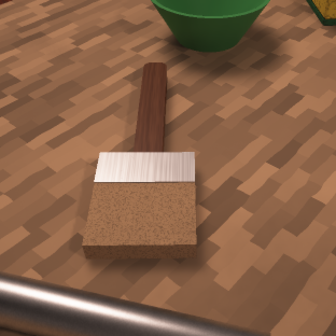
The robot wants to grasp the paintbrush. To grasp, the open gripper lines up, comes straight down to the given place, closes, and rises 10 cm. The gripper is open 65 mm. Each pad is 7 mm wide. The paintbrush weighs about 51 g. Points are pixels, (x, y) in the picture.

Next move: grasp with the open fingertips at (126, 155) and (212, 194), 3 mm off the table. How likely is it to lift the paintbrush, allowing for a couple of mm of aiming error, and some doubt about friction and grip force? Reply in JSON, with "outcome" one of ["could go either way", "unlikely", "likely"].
{"outcome": "likely"}
